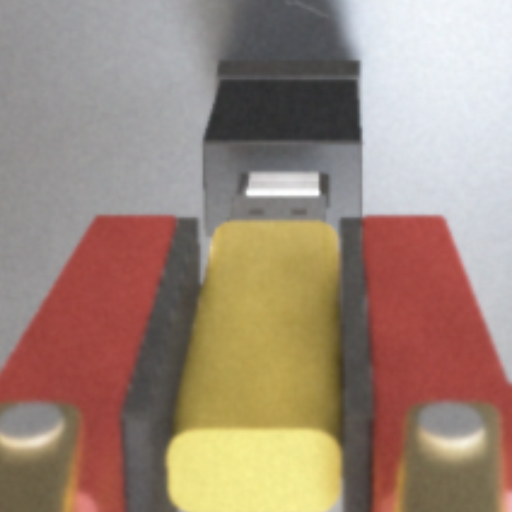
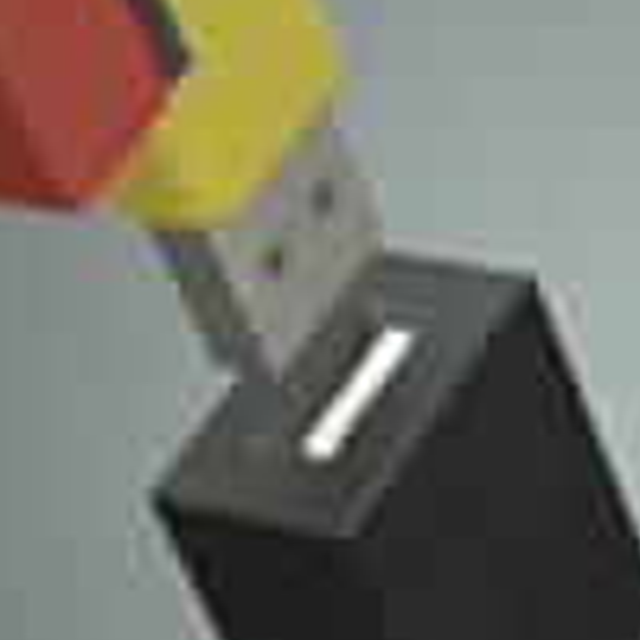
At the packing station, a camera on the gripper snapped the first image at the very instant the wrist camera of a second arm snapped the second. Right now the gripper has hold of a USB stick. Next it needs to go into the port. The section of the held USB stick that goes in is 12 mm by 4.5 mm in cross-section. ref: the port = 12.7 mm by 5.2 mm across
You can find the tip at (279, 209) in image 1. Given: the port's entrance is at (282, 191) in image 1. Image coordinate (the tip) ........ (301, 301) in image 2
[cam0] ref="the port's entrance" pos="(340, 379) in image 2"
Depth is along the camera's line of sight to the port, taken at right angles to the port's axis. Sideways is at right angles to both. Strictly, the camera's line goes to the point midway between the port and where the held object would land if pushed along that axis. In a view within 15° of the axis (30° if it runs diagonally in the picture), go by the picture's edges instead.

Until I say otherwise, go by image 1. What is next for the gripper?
It's lined up and straight, so guide it straight in.

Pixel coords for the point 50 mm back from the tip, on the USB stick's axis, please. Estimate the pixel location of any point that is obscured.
(257, 447)

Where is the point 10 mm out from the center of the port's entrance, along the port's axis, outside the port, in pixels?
(279, 222)

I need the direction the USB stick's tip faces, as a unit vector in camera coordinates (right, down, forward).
[0.00, -0.26, 0.97]

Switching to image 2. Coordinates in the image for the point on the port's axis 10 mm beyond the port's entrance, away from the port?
(280, 248)

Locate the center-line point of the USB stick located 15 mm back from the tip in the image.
(207, 94)

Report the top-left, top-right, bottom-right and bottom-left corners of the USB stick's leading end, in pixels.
(323, 223), (388, 234), (278, 381), (212, 369)

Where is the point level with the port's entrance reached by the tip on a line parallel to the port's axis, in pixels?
(337, 381)

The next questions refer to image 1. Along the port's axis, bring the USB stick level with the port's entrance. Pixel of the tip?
(281, 190)
